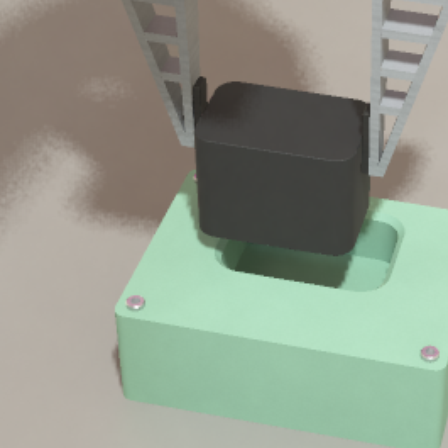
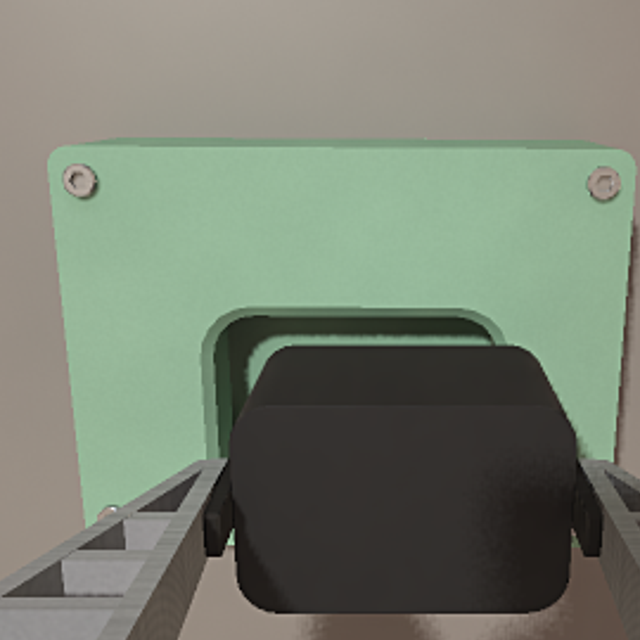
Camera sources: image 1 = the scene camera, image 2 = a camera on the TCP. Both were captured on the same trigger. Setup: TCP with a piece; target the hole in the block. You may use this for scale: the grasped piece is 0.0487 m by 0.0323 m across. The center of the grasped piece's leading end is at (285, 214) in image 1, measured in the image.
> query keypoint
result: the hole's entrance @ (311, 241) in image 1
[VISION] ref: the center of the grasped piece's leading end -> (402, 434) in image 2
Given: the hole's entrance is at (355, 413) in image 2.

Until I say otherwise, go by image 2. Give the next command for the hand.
Move the piece 9 mm to the left. Then push it straight in.
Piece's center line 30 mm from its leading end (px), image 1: (284, 136)
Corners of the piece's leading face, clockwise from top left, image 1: (225, 171), (373, 195), (350, 259), (193, 234)
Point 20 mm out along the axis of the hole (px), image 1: (311, 190)
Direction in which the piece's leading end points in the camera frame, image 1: [-0.07, 0.80, 0.60]
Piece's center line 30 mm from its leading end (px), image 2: (402, 498)
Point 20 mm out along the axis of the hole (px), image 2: (350, 449)
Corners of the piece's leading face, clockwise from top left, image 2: (259, 344), (545, 344), (536, 518), (267, 518)
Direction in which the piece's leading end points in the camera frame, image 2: [0.00, -0.33, 0.94]
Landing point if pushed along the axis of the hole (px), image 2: (402, 420)
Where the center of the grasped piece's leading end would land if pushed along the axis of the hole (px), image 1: (285, 234)
